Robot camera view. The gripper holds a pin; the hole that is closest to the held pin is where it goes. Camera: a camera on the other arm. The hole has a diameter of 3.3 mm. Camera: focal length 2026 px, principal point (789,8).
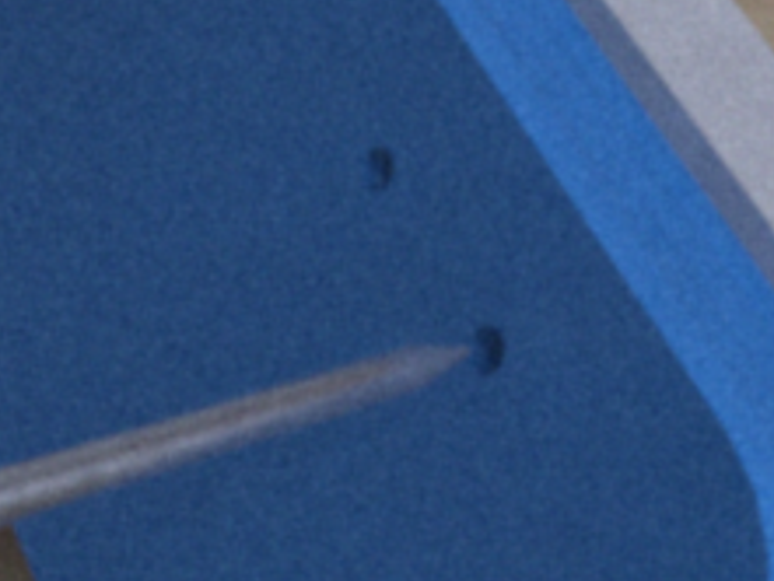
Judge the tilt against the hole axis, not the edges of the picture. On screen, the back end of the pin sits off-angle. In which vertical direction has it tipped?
Down

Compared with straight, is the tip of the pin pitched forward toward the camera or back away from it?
The tip is pitched forward toward the camera.

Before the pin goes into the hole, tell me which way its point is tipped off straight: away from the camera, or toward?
Toward
